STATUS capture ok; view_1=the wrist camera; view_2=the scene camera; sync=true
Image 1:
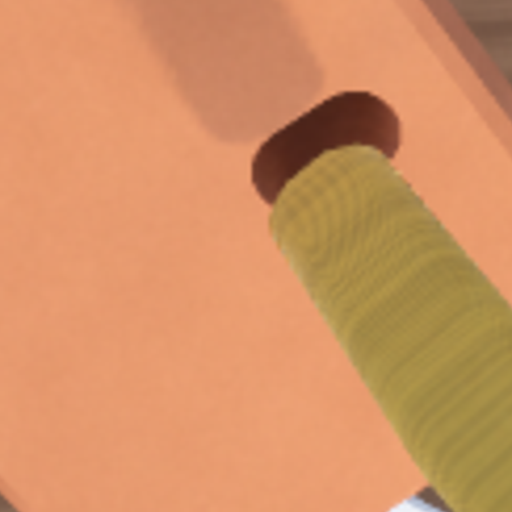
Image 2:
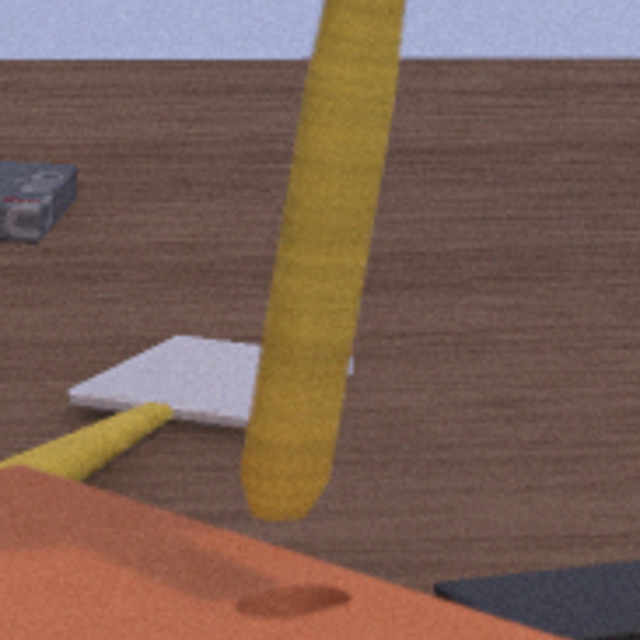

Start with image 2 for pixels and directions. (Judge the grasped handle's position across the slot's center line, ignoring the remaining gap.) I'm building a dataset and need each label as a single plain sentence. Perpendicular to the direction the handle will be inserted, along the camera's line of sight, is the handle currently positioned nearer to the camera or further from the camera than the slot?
It is positioned further from the camera.
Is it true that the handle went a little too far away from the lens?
Yes
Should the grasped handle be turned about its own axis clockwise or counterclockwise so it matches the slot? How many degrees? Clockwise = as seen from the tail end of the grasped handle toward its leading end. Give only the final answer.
Clockwise, 3°
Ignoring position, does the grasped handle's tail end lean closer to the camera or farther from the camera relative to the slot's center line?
Farther
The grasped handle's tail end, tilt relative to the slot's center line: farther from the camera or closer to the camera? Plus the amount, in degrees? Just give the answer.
Farther, 3°
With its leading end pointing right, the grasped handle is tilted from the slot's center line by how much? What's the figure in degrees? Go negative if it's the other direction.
-8
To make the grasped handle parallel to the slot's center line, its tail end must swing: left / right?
Left
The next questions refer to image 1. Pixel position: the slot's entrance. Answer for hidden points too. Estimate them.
(326,152)
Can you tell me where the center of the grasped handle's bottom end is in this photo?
(318,182)
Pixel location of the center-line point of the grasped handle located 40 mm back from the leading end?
(473,394)
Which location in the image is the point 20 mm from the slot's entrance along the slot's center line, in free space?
(353,250)
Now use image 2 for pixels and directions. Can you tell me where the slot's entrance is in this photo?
(292,602)
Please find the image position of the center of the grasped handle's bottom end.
(278,515)
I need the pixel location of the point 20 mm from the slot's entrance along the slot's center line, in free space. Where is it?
(298,408)
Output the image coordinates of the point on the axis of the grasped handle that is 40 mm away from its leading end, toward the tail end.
(345,120)
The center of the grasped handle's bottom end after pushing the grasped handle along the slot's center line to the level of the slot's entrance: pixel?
(276,599)
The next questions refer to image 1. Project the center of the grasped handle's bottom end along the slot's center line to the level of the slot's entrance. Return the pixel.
(307,142)
